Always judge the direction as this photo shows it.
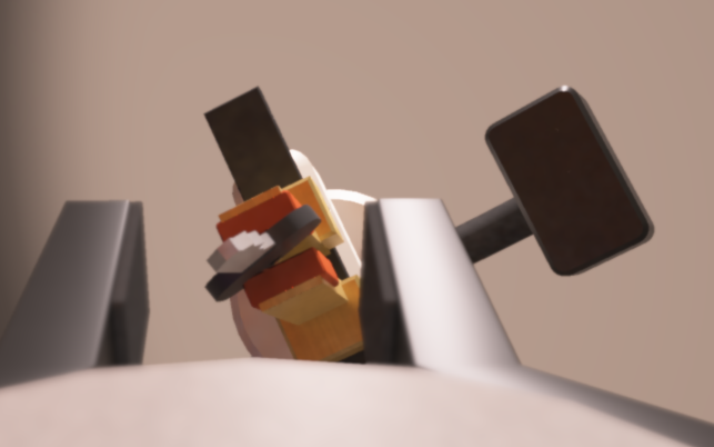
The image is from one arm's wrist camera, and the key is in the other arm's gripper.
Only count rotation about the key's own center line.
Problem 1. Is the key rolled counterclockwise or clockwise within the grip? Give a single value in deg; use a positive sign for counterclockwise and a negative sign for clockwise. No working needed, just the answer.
13.6
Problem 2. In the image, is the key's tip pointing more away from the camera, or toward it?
Toward
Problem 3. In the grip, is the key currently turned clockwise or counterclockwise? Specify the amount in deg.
Counterclockwise, 13.6°
